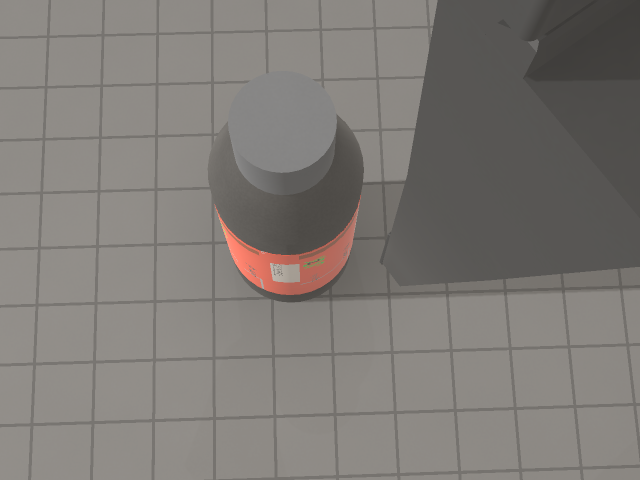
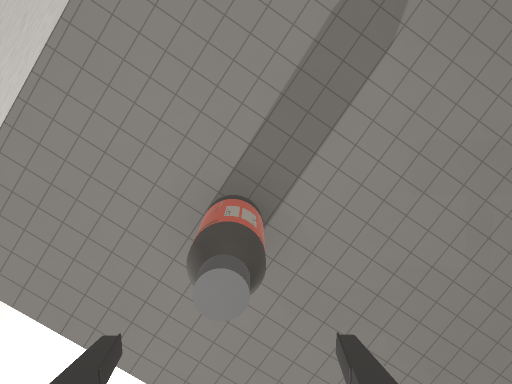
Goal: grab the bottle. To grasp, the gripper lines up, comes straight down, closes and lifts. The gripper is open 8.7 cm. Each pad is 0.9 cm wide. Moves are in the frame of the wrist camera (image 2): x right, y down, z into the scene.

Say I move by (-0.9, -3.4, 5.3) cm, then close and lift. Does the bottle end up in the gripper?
No

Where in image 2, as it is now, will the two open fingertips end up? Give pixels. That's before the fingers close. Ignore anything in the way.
(138, 242) and (300, 242)

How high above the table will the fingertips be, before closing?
10.2 cm

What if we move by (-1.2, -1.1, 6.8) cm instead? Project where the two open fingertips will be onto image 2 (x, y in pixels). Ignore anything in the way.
(140, 280) and (292, 279)

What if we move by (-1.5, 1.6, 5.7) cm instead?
(129, 334) and (288, 333)

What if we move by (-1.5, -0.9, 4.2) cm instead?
(120, 294) and (290, 293)
